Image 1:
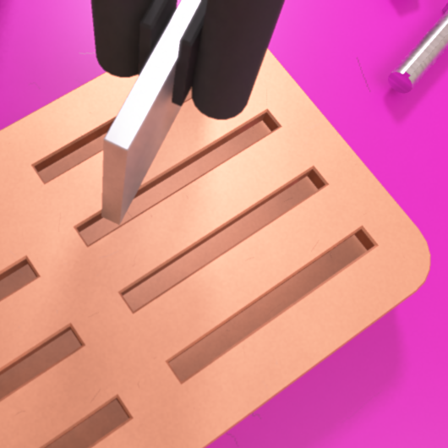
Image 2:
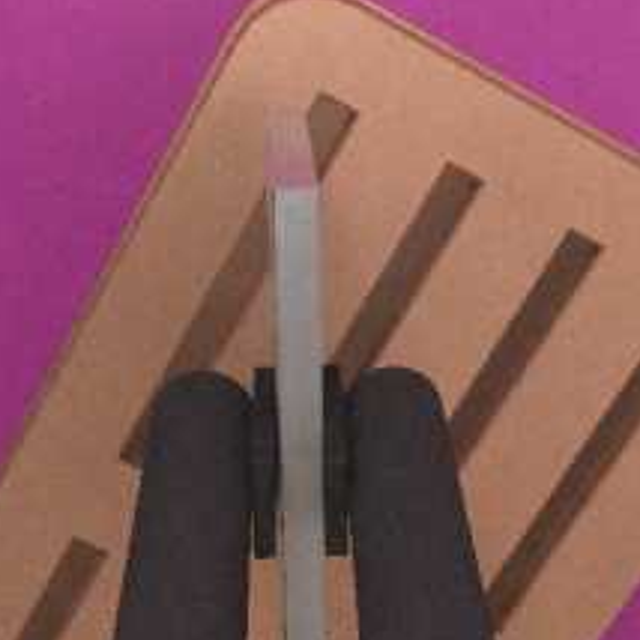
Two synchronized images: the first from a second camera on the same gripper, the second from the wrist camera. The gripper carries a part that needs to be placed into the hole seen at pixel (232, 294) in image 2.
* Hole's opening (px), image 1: (138, 116)
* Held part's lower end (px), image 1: (163, 120)
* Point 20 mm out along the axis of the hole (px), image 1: (143, 71)
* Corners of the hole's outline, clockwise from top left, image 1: (33, 165), (223, 56), (234, 71), (45, 181)
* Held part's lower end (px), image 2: (289, 326)
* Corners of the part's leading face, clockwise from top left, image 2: (265, 106), (302, 106), (310, 522), (277, 524)
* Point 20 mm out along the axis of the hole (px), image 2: (231, 350)
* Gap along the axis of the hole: 7 mm
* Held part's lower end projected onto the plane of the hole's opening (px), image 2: (287, 307)
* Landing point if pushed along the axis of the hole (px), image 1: (160, 135)
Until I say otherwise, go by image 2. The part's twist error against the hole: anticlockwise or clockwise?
The twist error is anticlockwise.
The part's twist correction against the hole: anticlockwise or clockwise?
The twist correction is clockwise.
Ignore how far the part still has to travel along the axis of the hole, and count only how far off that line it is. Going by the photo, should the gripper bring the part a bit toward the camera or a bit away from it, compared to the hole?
A bit toward the camera, 2 mm.
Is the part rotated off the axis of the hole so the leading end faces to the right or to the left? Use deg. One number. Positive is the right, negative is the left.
0
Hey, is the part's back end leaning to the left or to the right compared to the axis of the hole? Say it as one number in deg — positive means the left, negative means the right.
0
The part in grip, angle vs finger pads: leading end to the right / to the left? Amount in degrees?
2° left
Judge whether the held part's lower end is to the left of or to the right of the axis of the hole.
Right
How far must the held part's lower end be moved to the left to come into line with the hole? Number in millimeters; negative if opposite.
7
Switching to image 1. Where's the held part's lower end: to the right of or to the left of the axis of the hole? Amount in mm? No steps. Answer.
6 mm right
